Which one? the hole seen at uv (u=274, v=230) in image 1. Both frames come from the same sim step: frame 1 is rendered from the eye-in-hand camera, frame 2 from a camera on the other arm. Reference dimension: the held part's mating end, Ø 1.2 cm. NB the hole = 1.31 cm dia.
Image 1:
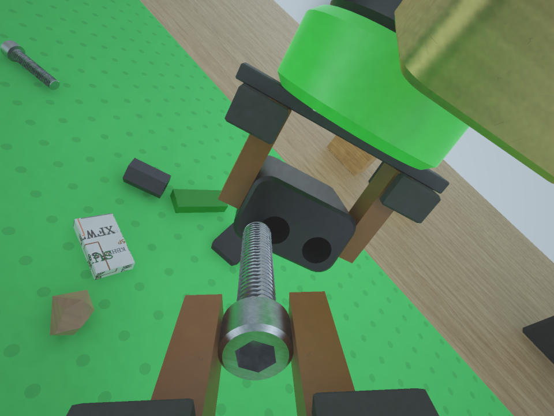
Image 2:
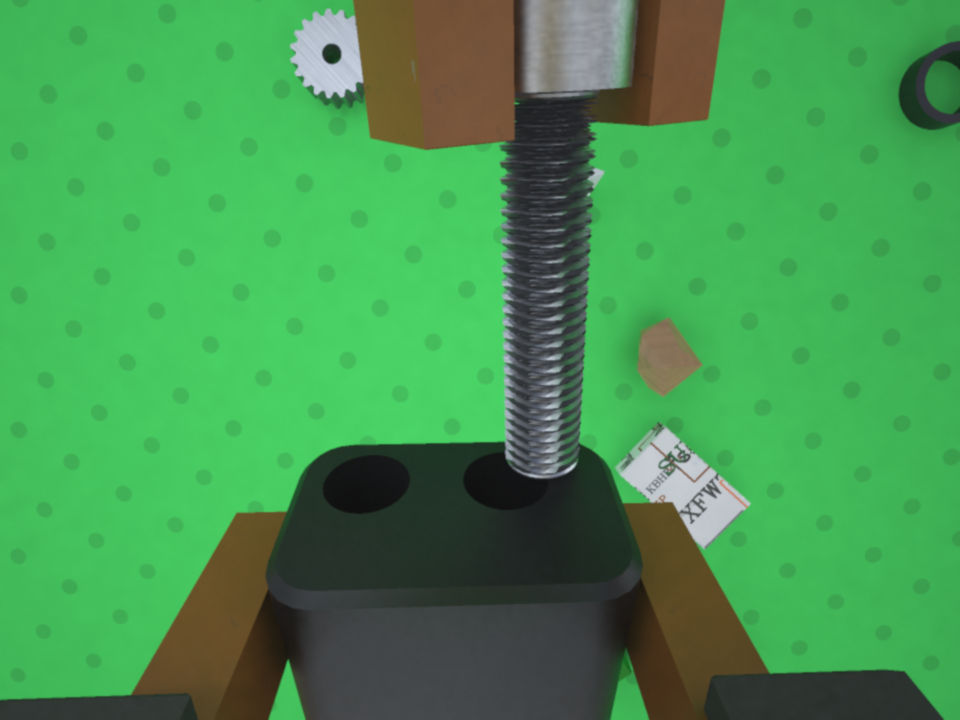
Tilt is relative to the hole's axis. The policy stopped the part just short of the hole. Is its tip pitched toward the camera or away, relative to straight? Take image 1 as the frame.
Its tip is pitched toward the camera.

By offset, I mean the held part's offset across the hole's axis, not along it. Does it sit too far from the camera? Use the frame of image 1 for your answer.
Yes.

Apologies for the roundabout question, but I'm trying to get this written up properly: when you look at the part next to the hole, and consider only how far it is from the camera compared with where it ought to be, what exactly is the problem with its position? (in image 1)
It's too far from the camera

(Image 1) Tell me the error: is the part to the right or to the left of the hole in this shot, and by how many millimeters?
To the left, 7.5 millimeters
